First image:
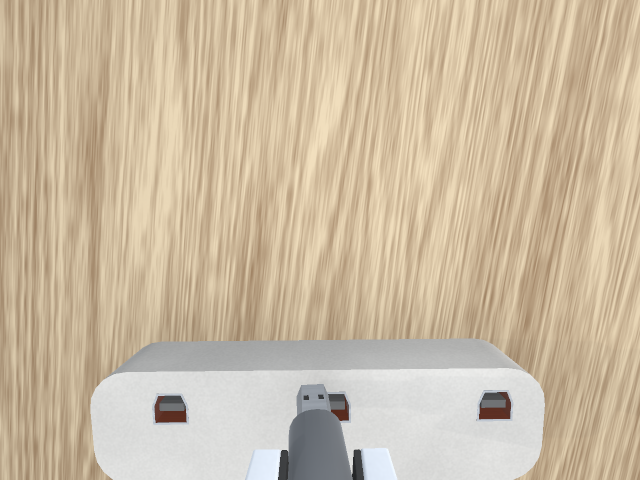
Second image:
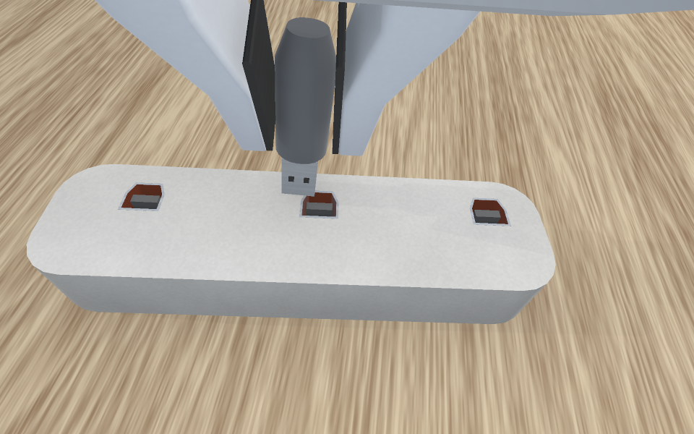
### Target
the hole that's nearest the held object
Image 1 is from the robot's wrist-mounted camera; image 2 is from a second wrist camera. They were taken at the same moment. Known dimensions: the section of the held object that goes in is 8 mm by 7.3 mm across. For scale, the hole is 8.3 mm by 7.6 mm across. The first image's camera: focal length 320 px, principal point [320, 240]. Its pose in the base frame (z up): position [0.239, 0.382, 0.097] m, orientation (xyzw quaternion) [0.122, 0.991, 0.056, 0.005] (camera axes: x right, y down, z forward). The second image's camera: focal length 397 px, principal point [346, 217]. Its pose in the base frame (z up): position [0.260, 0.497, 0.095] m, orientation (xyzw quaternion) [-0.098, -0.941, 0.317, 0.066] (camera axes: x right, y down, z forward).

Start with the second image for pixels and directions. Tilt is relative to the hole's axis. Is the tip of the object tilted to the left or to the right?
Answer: The tip is tilted to the left.
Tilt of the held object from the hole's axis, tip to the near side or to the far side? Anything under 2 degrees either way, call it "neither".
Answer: neither
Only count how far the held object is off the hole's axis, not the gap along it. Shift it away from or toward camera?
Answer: Toward
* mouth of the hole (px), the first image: [333, 407]
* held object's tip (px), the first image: [312, 397]
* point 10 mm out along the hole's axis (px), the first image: [334, 434]
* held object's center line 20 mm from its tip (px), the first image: [318, 458]
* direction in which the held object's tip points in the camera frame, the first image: [-0.08, -0.10, 0.99]
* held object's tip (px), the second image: [299, 184]
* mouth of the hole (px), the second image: [319, 204]
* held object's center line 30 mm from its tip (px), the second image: [305, 78]
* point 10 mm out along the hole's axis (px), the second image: [319, 176]
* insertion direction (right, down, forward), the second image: [-0.06, 0.61, 0.79]
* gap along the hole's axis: 2.2 mm
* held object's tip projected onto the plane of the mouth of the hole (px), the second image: [299, 190]
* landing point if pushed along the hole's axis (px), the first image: [312, 392]
